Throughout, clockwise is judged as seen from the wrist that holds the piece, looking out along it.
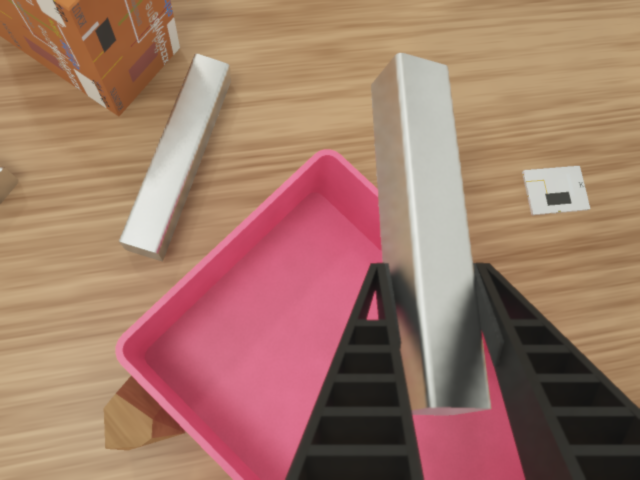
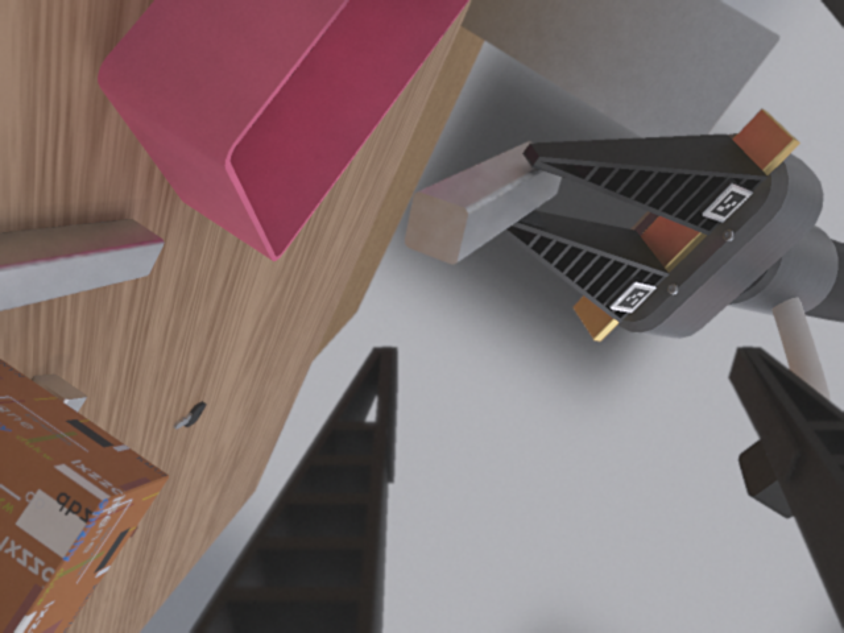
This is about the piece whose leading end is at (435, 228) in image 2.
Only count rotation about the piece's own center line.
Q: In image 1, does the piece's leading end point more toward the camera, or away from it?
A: Away
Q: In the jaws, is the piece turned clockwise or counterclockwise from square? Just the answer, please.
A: Clockwise
